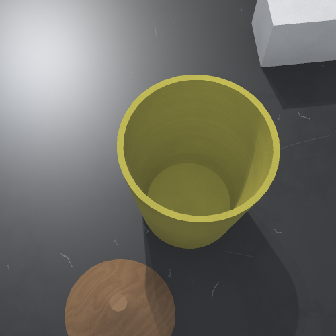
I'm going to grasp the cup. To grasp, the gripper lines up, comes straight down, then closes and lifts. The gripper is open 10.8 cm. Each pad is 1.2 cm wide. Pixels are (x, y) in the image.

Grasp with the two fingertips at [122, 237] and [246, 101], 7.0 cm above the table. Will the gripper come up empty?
No.
